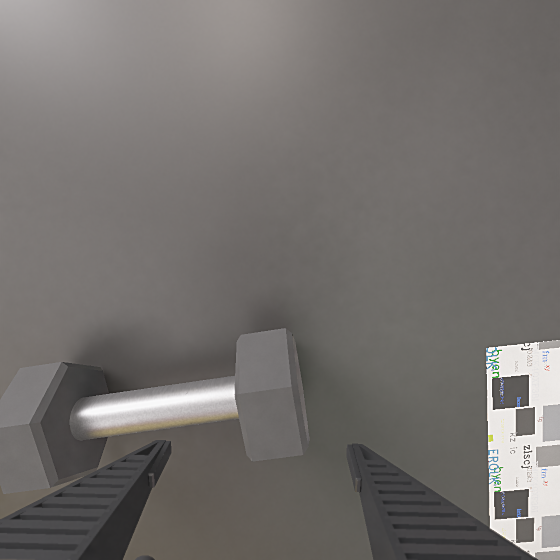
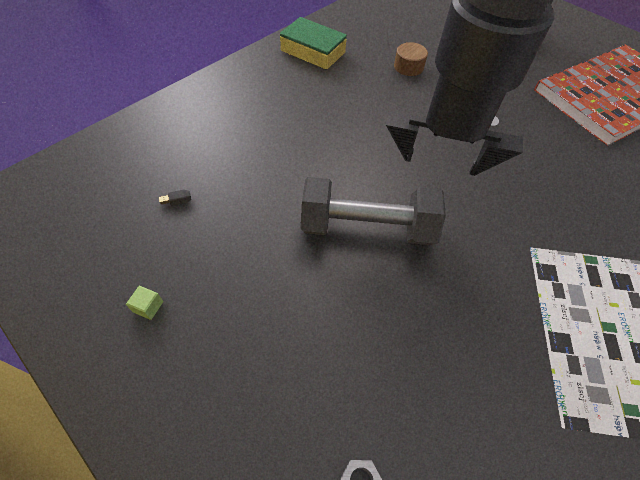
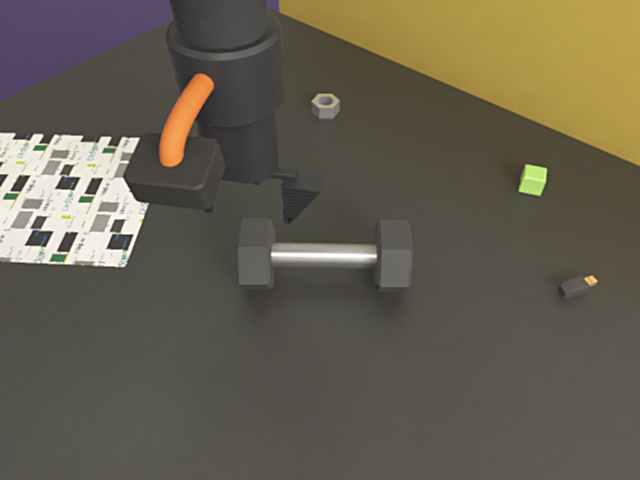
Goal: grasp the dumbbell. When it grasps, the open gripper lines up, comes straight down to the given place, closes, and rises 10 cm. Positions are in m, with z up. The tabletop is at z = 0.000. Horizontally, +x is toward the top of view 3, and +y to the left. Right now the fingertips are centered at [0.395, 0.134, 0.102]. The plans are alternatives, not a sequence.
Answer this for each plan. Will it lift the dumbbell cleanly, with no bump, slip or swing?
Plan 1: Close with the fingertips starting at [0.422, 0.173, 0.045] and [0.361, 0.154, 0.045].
No.
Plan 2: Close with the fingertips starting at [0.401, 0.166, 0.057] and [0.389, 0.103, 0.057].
No.
